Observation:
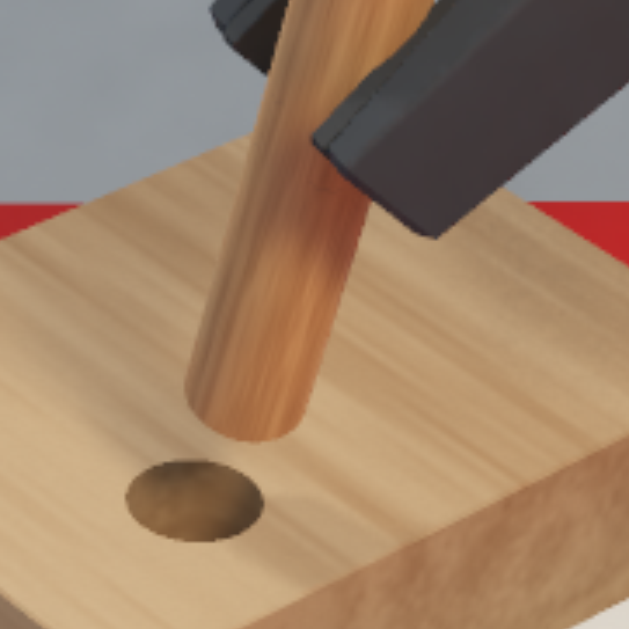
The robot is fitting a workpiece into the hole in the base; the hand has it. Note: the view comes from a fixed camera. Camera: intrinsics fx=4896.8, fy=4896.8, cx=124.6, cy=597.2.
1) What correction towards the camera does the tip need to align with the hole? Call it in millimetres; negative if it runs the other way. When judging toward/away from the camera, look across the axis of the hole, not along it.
-2.5
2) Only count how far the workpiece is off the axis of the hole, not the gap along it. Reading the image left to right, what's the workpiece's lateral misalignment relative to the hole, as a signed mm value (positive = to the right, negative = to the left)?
+3.8 mm
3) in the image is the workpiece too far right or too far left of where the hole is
too far right
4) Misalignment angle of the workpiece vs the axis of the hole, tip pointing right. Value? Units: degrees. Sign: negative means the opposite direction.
-8
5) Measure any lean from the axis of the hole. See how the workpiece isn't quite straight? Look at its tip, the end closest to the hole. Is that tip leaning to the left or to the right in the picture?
Left
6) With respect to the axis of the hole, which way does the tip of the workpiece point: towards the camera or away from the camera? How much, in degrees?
away, 16°
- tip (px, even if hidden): [242, 403]
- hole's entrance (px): [194, 500]
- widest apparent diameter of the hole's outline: 138 px
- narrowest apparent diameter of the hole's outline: 82 px
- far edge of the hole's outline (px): [197, 460]
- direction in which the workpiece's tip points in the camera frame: [-0.16, 0.58, 0.80]
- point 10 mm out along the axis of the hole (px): [199, 411]
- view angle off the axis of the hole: 53°
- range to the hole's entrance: 44.9 cm
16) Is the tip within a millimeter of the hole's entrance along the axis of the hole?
no
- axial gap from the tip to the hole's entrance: 13.0 mm
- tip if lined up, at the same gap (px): [201, 385]
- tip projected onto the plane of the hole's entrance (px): [235, 519]
